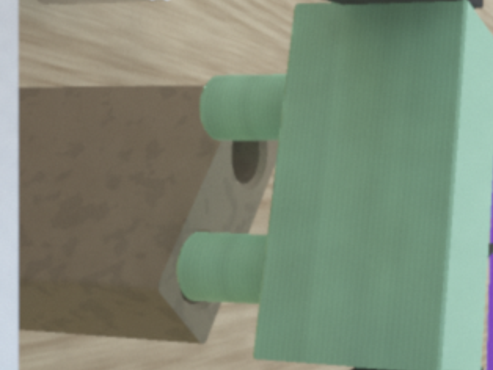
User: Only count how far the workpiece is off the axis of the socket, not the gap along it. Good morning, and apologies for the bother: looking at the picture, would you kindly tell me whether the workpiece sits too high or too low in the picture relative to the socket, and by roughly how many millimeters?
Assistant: Too high, by 3 mm
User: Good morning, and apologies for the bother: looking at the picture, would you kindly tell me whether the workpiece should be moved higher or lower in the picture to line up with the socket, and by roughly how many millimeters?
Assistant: Lower, by 3 mm
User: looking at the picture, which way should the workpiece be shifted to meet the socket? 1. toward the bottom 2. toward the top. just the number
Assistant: 1
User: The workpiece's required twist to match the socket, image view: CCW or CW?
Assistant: CW
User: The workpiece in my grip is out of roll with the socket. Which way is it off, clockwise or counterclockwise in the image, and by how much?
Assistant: Counterclockwise, by 26°.
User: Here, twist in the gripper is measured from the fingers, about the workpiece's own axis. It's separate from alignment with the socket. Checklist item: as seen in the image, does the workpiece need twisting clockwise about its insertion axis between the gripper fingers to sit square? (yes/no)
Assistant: No
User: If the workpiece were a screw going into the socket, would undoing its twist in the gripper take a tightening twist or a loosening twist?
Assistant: It would take a loosening twist of 15 degrees.
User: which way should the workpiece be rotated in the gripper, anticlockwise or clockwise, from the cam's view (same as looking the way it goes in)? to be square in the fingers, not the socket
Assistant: anticlockwise
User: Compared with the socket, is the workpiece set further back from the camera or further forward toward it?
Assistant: Further forward
